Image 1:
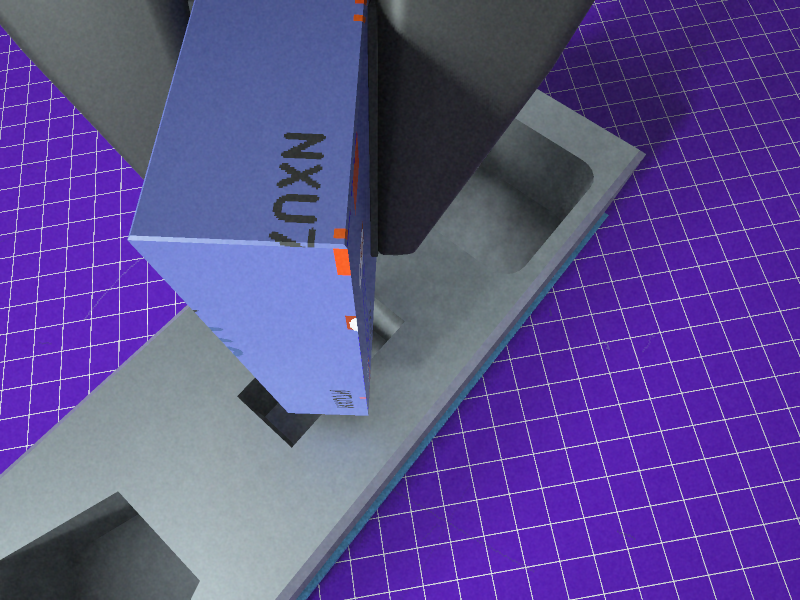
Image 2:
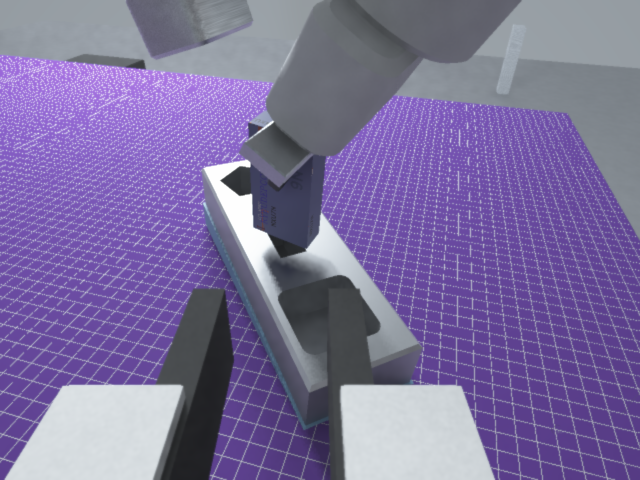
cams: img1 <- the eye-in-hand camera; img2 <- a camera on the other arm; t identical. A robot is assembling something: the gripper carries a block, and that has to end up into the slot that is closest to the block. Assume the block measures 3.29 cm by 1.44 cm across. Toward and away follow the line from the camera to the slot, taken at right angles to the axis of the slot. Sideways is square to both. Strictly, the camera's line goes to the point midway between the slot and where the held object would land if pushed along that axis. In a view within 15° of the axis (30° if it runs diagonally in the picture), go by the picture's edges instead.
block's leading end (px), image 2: (285,230)
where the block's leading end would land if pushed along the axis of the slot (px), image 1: (339,340)
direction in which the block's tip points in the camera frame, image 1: [-0.04, 0.39, 0.92]
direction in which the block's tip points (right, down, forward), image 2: [-0.06, 0.74, 0.67]
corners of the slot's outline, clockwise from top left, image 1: (351,279), (404,321), (291,447), (236,396)
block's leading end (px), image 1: (335,329)

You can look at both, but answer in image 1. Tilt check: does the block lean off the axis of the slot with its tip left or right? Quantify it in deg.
1° left
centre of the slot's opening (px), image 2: (282,235)
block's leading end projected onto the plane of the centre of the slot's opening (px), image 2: (285,240)
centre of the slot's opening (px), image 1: (323,357)

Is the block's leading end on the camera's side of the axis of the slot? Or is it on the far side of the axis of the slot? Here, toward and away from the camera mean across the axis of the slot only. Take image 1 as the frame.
far side

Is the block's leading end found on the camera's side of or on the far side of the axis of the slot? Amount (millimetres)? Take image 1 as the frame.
2.3 mm to the far side

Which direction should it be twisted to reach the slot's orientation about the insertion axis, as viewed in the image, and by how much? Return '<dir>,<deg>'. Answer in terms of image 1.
clockwise,38

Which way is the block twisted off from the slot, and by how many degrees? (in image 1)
Counterclockwise, 38°
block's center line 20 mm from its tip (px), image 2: (286,201)

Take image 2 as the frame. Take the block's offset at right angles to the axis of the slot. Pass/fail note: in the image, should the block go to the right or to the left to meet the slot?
To the left
